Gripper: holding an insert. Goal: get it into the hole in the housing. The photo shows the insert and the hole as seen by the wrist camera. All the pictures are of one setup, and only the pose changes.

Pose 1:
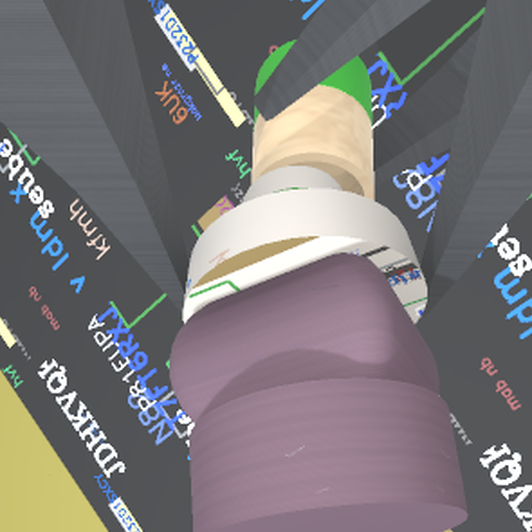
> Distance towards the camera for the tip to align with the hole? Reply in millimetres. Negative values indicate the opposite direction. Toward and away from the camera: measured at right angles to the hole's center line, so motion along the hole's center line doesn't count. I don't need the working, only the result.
-3.0
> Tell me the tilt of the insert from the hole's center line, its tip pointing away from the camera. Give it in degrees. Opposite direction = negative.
0
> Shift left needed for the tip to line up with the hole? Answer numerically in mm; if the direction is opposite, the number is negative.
-5.0
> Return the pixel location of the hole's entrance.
[312, 202]

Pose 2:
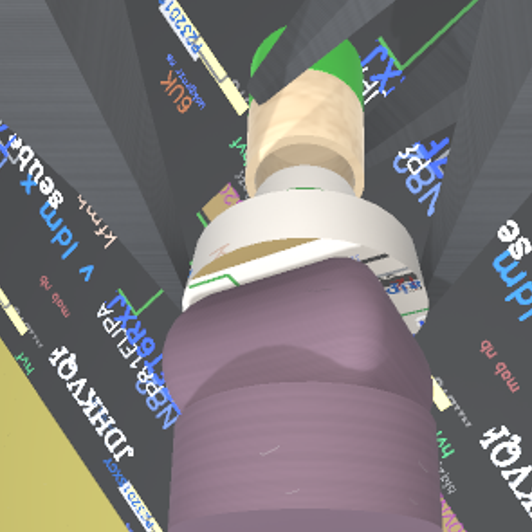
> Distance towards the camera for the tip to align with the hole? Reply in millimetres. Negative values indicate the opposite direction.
-6.3
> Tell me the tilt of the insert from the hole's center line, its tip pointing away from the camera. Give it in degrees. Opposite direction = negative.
0
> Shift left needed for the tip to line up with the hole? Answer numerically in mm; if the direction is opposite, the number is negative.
0.2
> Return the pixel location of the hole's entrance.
[304, 184]

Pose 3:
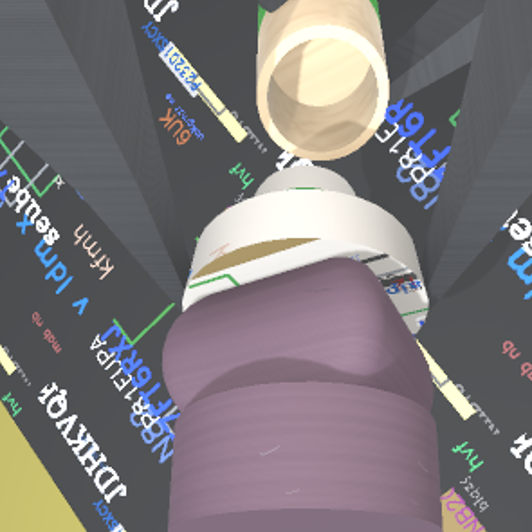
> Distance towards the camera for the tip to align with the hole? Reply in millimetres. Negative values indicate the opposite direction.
14.8
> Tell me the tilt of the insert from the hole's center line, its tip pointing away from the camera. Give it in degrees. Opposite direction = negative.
-10
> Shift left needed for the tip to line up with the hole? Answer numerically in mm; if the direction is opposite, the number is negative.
-5.6
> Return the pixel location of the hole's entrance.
[322, 99]

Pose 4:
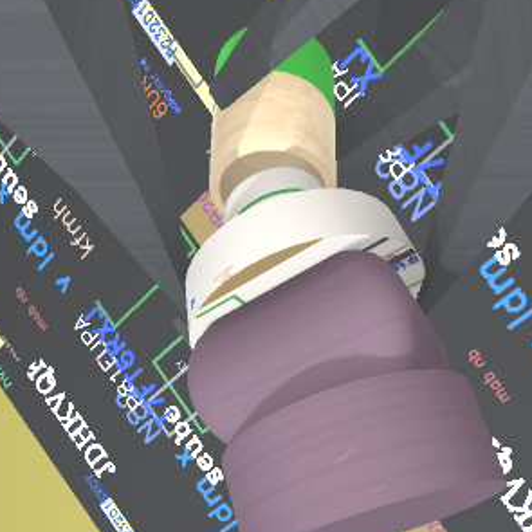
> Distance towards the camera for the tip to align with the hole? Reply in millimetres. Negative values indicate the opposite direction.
0.3
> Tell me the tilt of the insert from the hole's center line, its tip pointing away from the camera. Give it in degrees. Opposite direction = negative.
0
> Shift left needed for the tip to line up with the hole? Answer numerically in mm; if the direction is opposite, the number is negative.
-0.1
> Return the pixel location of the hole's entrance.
[273, 193]

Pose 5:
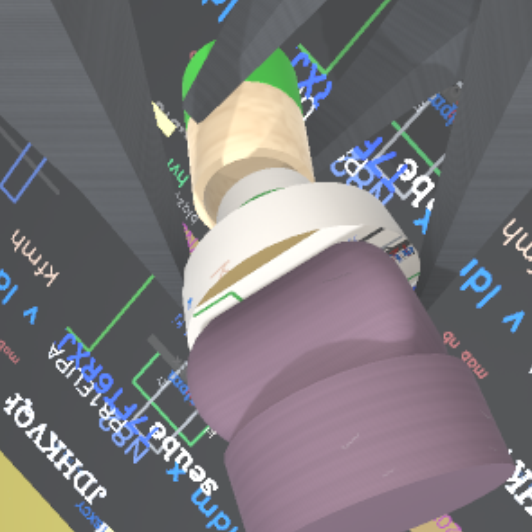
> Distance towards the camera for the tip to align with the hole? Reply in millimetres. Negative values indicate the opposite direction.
-2.8
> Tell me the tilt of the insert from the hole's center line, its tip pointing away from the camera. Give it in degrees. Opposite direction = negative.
0
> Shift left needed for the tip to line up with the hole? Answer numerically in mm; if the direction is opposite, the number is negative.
2.2
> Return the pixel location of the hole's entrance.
[255, 199]

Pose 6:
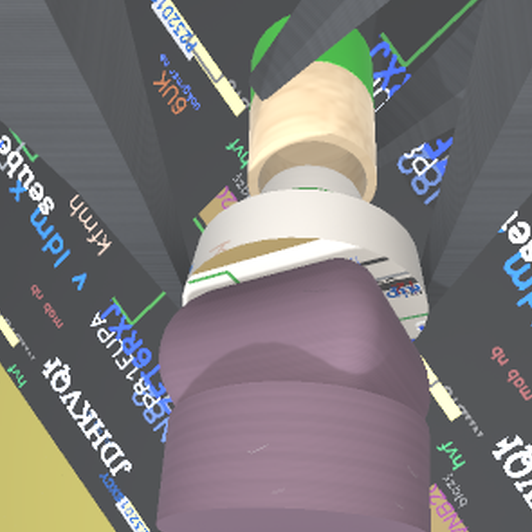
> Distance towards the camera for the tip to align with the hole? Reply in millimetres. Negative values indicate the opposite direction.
3.3
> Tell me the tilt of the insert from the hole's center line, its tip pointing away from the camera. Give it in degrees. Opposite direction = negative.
0
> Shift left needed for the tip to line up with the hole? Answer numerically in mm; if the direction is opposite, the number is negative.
-0.4
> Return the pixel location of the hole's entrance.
[312, 186]

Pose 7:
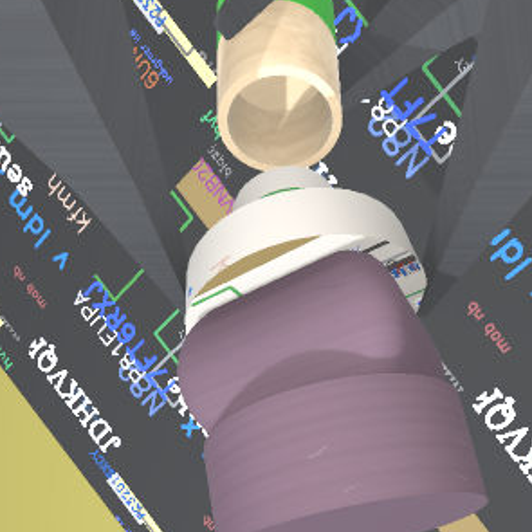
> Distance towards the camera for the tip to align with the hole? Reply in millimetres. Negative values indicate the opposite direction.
3.2
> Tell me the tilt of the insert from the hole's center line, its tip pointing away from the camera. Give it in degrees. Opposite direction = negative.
0
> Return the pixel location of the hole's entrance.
[280, 124]

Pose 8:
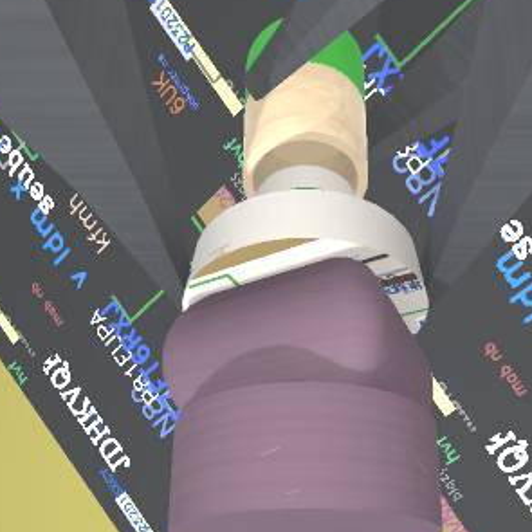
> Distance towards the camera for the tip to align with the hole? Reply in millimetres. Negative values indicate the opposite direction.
0.0
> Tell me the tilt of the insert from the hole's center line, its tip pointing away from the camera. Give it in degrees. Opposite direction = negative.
0
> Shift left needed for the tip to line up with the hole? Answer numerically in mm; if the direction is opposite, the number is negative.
0.0
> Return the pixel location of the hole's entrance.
[305, 184]
